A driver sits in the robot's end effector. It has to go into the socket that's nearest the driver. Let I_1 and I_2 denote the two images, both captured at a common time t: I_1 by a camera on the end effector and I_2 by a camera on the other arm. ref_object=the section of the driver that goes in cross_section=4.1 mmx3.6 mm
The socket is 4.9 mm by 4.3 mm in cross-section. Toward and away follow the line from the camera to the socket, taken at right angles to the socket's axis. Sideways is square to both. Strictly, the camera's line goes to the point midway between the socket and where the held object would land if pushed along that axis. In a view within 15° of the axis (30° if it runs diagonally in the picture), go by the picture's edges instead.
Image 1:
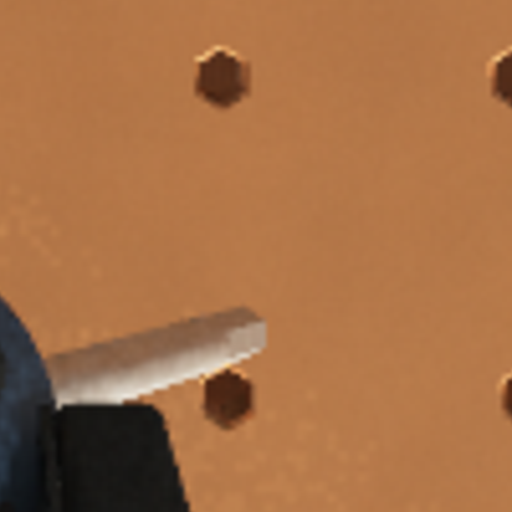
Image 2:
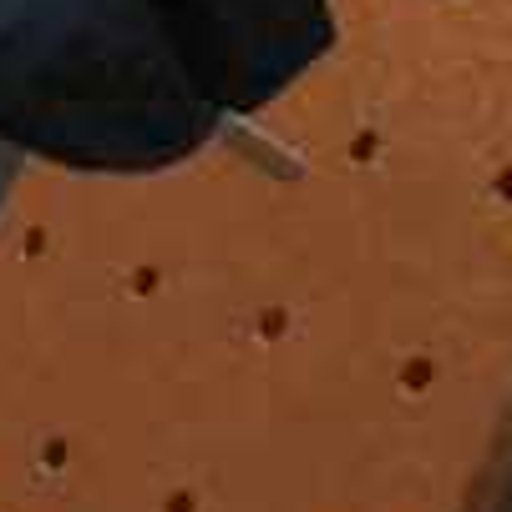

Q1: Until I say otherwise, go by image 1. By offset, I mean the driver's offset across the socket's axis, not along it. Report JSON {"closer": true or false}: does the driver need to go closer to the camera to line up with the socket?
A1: {"closer": false}
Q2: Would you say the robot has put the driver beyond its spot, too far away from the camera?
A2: No
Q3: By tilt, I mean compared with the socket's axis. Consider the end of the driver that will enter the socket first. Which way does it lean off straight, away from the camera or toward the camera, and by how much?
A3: Away from the camera, 24°
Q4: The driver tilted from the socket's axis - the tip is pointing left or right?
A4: Right
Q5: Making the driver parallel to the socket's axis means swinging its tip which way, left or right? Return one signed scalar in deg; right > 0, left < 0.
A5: -20
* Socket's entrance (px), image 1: (227, 397)
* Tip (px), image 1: (245, 331)
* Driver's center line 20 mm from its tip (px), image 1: (161, 356)
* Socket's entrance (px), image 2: (361, 147)
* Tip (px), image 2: (292, 170)
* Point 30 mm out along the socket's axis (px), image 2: (227, 35)
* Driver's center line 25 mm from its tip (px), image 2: (240, 137)
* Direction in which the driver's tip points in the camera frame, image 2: [0.23, 0.07, 0.97]
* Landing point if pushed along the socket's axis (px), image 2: (332, 202)
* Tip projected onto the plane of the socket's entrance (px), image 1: (226, 296)
